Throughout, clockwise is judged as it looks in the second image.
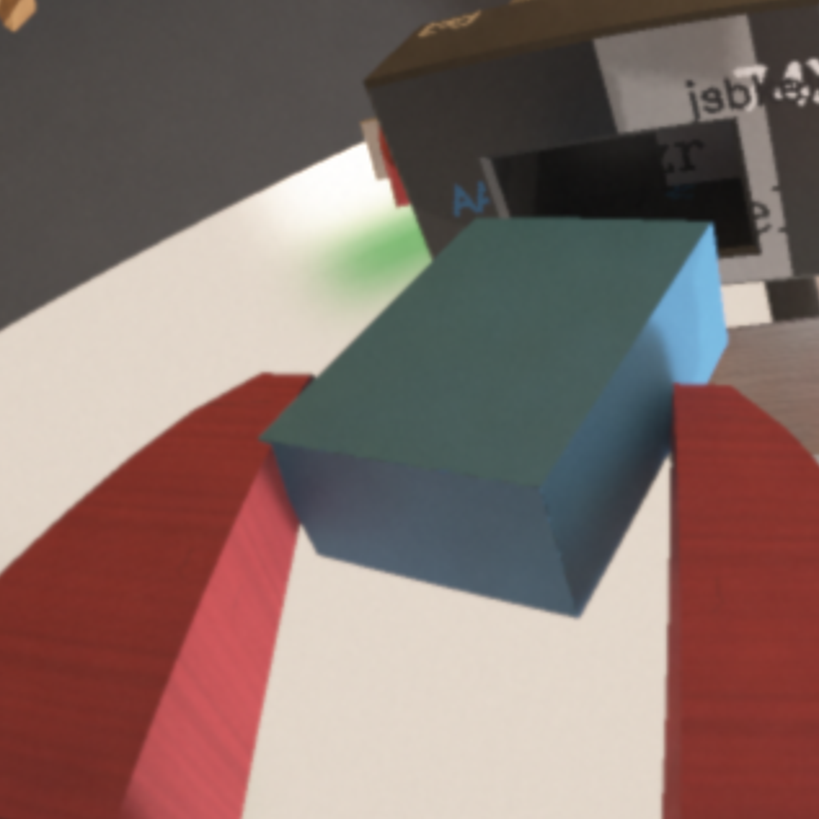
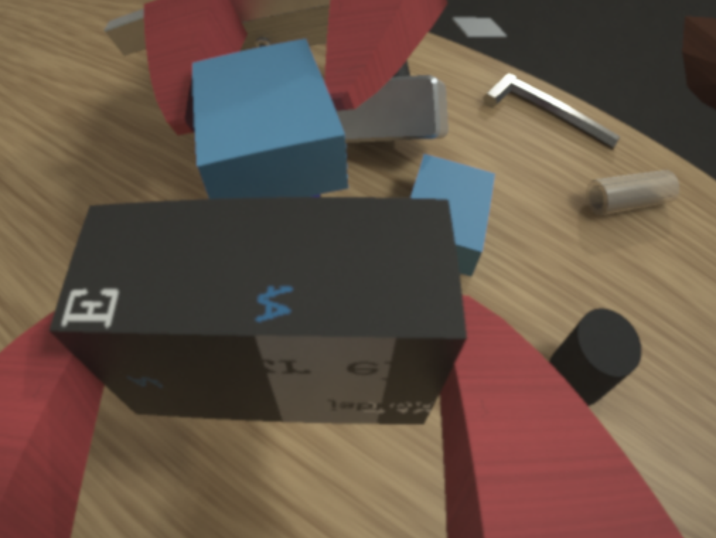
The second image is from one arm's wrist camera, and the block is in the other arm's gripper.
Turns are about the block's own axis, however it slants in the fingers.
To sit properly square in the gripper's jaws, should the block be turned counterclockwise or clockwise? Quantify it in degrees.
Counterclockwise, 11.6°
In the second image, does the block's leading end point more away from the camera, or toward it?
Toward
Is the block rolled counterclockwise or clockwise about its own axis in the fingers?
Clockwise
